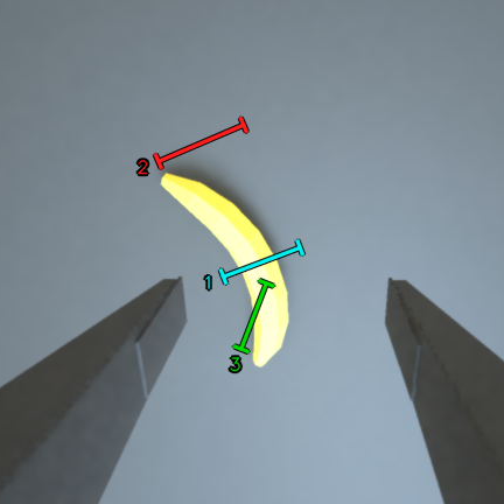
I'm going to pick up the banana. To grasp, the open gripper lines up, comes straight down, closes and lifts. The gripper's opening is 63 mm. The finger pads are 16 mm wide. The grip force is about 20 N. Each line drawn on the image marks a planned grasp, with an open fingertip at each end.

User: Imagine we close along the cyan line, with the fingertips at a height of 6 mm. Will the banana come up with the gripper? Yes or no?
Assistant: Yes
